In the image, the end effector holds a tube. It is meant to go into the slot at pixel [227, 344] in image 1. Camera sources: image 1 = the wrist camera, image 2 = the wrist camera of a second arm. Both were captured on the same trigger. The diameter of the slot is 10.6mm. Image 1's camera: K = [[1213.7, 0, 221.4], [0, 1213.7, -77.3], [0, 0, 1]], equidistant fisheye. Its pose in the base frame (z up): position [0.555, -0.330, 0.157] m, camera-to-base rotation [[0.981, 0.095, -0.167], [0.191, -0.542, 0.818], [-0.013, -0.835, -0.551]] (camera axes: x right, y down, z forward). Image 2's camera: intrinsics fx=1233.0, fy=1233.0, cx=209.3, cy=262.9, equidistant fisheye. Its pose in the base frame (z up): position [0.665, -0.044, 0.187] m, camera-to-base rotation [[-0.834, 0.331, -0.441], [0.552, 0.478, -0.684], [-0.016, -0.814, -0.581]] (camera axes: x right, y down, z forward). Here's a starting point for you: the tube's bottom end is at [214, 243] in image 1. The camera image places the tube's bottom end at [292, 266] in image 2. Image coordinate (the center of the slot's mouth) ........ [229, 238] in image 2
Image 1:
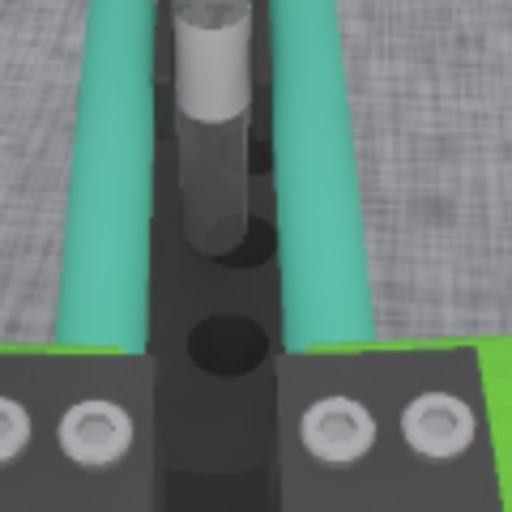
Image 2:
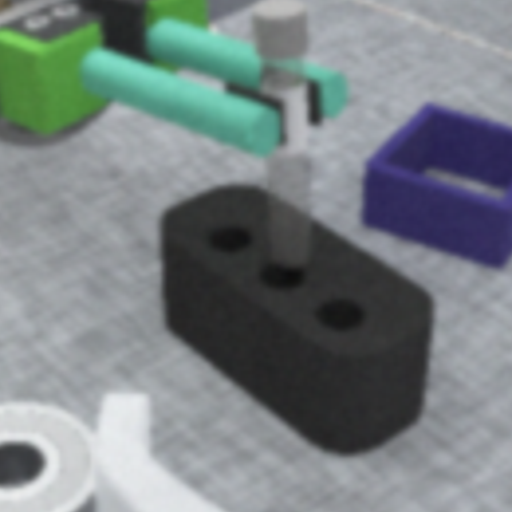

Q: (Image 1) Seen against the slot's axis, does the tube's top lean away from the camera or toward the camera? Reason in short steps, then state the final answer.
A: If it were straight, the tube would be seen about 41° from end-on
It's seen about 37° from end-on
Its top leans 41 - 37 = 4° toward the camera, so its lower end points away from the camera
=> toward

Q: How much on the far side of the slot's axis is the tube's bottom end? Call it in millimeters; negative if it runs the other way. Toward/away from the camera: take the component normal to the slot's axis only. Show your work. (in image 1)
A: Image 1: lower end at [214, 243], slot at [227, 344]
Image 2: lower end at [292, 266], slot at [229, 238]
Let g be the gap along the axis, d the offset away from image 1's camera, and s the offset to the right in image 1
s ≈ -1.5 mm
In image 1 it looks 14.2 mm out along the axis: 0.6 g + 0.8 d + 0.01 s = 14.2
In image 2 it looks -6.1 mm out along the axis: 0.82 g - 0.39 d - 0.41 s = -6.1
Solving: g = 0.2 mm, d = 17.6 mm
=> 17.6
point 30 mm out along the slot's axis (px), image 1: [225, 185]
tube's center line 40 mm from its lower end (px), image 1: [212, 34]
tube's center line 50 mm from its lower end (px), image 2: [281, 57]
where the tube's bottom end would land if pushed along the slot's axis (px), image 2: [292, 266]
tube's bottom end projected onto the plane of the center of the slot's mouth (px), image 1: [214, 244]

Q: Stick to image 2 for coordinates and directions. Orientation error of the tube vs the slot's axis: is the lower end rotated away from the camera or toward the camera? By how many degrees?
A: toward, 2°

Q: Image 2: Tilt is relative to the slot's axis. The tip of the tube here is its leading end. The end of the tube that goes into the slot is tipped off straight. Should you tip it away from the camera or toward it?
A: away
